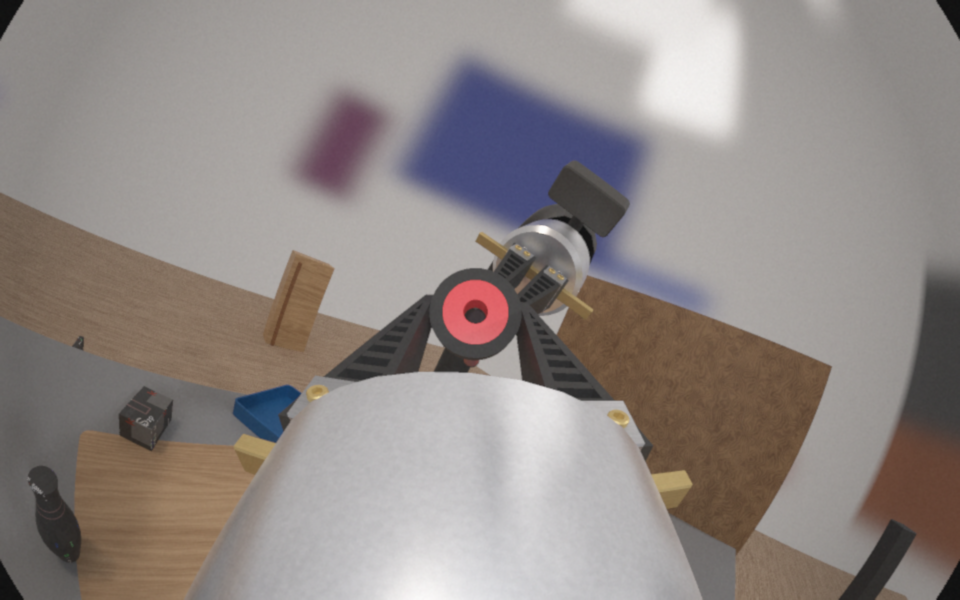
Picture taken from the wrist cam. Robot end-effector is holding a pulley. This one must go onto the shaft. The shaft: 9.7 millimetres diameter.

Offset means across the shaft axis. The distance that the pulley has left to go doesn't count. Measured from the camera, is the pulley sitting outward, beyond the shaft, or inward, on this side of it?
Inward

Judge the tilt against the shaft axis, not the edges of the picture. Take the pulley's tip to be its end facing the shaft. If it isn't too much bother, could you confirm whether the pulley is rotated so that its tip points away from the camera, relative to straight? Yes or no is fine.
Yes

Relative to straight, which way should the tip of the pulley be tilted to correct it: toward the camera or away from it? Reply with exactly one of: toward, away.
toward
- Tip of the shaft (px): (477, 318)
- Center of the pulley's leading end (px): (475, 318)
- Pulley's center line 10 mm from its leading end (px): (475, 314)
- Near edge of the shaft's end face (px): (476, 325)
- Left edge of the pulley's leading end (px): (433, 313)
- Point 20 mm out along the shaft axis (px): (478, 304)
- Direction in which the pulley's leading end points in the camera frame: [-0.03, 0.25, 0.97]
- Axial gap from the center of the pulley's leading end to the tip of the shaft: 3.0 mm
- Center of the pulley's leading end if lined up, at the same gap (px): (477, 316)
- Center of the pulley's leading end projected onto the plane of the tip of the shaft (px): (474, 320)
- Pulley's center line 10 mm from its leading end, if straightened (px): (475, 312)
